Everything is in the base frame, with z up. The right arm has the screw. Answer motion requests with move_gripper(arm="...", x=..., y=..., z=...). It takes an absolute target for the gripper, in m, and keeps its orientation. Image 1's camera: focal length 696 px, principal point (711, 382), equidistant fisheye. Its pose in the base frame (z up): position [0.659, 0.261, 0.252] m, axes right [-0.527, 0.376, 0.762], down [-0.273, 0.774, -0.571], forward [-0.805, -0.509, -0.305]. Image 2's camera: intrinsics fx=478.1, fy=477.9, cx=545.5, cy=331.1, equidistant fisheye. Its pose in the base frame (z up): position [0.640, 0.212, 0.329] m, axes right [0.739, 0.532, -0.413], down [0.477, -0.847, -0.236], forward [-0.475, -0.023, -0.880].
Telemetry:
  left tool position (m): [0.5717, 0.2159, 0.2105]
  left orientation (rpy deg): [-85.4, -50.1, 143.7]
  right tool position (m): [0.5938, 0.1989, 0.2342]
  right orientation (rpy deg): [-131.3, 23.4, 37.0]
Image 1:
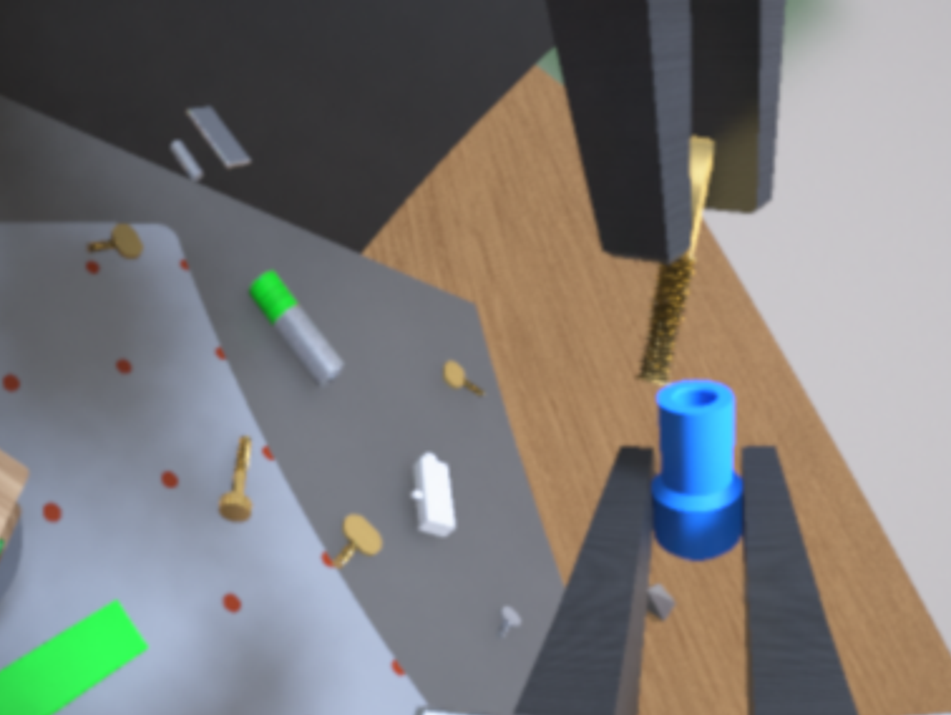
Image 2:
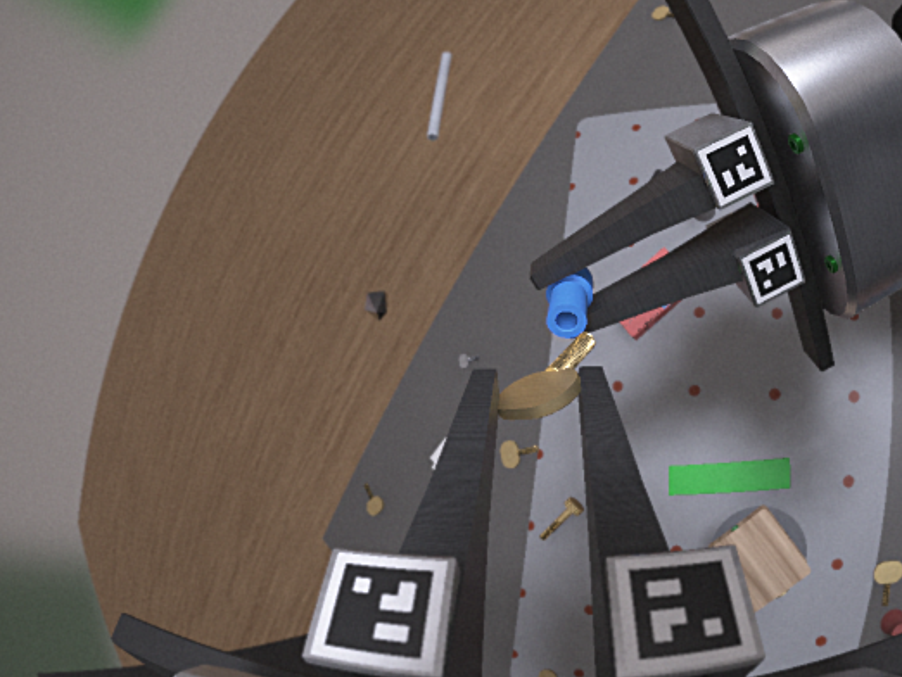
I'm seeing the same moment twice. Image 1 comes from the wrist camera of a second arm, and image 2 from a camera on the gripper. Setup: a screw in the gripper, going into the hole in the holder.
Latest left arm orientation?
[-85.4, -50.1, 143.7]
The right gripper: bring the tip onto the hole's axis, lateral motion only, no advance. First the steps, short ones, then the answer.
Now at [0.5938, 0.1989, 0.2342]
Move by [-0.0047, -0.0005, 0.0040]
x: 0.5938 - 0.0047 = 0.5891
y: 0.1989 - 0.0005 = 0.1984
z: 0.2342 + 0.0040 = 0.2382
Final answer: move_gripper(arm="right", x=0.5891, y=0.1984, z=0.2382)
